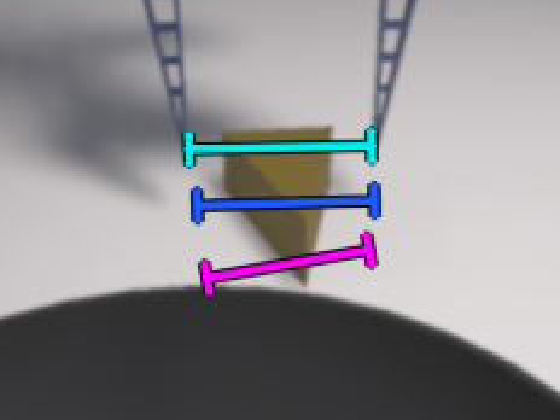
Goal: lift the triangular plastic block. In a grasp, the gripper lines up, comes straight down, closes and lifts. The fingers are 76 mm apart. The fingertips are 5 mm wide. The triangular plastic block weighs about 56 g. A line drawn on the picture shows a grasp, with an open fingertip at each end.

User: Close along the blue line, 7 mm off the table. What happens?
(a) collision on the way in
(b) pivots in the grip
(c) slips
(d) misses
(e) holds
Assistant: e
